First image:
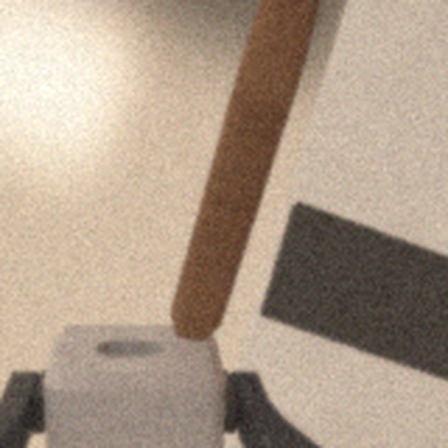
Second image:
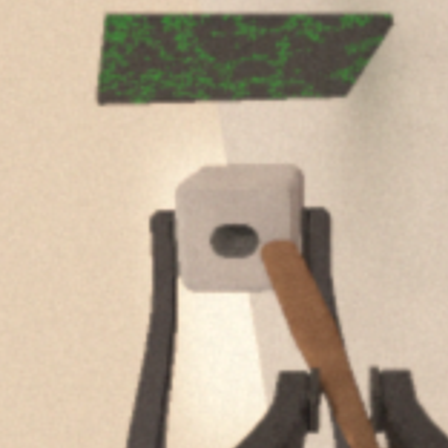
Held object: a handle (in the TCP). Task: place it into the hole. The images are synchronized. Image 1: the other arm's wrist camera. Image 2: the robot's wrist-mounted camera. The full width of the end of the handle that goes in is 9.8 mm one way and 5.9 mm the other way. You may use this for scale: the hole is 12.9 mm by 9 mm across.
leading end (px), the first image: (190, 335)
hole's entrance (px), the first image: (130, 348)
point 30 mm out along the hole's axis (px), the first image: (130, 186)
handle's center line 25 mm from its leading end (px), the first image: (227, 212)
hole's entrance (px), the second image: (234, 241)
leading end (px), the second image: (276, 246)
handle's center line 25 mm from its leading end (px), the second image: (293, 285)
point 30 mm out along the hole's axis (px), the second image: (220, 264)
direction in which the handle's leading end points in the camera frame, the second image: [-0.22, -0.47, 0.85]
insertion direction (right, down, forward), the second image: [0.00, -0.30, 0.95]
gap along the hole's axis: 2.9 mm
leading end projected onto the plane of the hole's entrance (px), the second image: (277, 244)
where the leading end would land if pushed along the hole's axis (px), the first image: (190, 350)
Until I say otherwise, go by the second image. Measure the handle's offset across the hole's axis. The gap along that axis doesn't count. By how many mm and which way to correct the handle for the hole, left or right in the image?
11.1 mm left
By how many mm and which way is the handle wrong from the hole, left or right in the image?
11.1 mm right
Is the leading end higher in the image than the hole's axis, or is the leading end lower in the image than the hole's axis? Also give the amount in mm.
0.9 mm lower
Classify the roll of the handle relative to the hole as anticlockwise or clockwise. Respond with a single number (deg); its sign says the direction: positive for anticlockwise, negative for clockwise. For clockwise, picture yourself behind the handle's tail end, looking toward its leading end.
4
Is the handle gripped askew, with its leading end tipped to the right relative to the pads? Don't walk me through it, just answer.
no
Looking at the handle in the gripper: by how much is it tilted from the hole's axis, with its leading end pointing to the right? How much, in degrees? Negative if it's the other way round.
-13
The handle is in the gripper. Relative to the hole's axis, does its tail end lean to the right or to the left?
right
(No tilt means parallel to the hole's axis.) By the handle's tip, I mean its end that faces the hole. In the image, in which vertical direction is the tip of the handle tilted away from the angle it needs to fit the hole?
Up
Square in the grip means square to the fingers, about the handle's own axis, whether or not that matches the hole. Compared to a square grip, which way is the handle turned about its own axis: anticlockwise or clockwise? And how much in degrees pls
3 degrees anticlockwise
